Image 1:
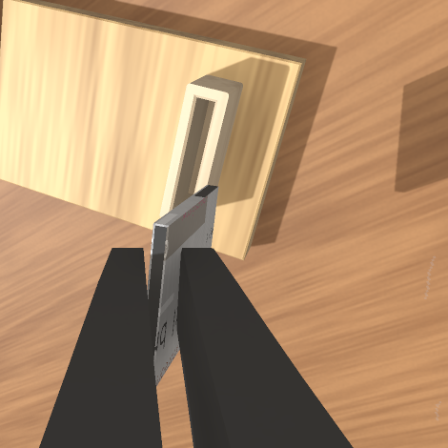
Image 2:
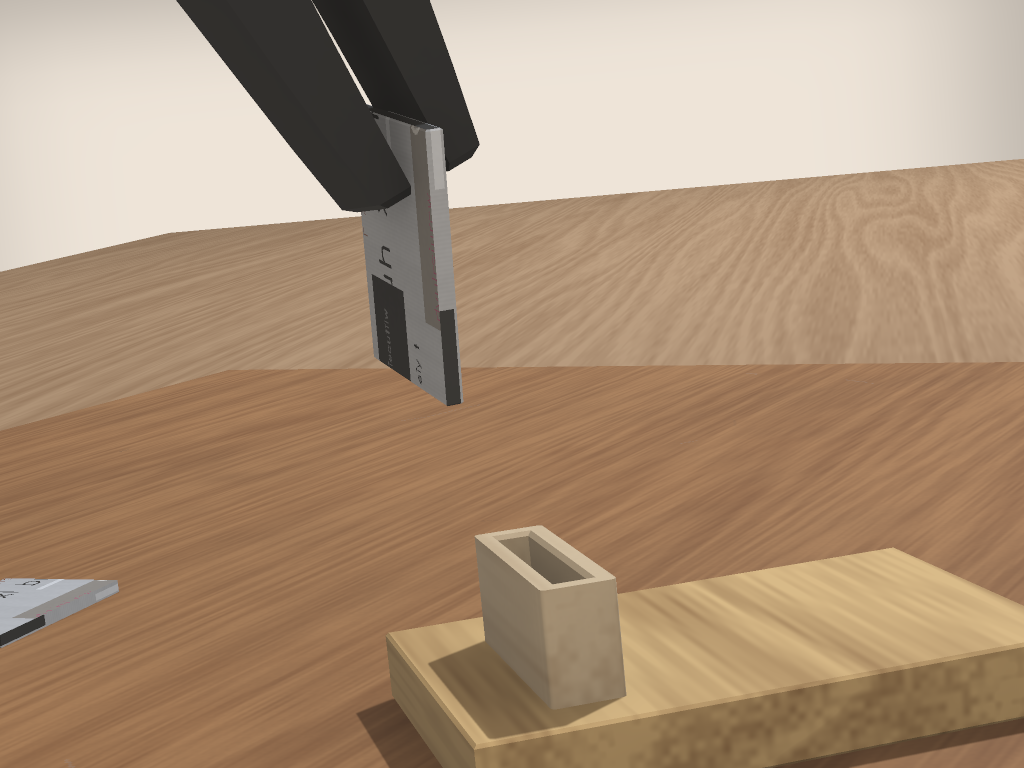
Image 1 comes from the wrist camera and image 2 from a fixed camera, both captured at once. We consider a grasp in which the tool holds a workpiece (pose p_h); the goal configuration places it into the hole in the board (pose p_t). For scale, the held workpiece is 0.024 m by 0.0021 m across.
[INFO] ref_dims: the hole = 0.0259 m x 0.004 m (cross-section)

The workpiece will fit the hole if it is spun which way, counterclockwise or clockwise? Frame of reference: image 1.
clockwise
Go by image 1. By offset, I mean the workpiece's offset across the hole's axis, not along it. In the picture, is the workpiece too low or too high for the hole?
It's too low in the picture.
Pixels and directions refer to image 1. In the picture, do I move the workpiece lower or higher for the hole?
Move it higher in the picture.
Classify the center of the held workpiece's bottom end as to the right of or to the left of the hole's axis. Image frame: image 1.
right
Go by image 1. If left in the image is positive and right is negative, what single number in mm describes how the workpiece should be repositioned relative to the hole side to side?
+9.5 mm
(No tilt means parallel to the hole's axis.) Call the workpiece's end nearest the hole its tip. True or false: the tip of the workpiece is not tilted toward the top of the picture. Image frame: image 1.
True
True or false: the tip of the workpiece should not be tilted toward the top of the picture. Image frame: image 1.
False
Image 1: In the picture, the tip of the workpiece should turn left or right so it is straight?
right
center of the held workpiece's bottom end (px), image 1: (205, 249)
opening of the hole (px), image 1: (192, 159)
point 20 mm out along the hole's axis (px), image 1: (161, 187)
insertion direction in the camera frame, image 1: [0.39, -0.36, 0.85]
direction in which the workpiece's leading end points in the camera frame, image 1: [0.35, -0.22, 0.91]
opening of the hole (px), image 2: (540, 555)
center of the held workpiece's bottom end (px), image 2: (416, 379)
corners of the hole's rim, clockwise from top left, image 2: (497, 536), (527, 531), (589, 576), (555, 582)
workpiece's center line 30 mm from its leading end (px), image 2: (396, 133)
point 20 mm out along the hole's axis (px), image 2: (524, 391)
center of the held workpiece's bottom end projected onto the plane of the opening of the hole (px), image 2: (435, 555)
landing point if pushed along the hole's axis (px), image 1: (232, 209)
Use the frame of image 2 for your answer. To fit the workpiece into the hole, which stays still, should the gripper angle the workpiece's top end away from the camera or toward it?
Angle the top end 9 degrees away from the camera.
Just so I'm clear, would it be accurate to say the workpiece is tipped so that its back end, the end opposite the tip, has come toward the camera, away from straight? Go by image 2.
Yes
